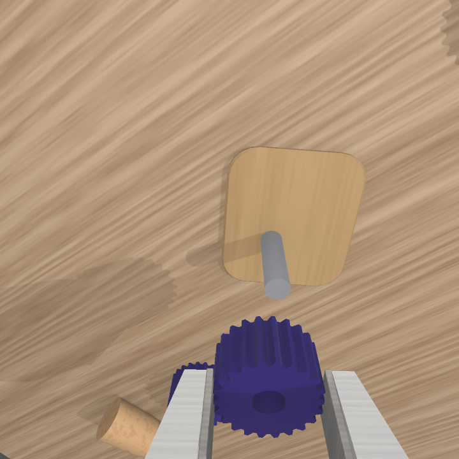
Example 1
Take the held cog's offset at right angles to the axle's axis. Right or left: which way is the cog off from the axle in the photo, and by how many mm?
Left, 6.4 mm
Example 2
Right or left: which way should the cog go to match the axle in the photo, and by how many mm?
Right, 6.4 mm
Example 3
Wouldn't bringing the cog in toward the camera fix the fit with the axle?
Yes
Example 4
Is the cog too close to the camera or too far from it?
Too far
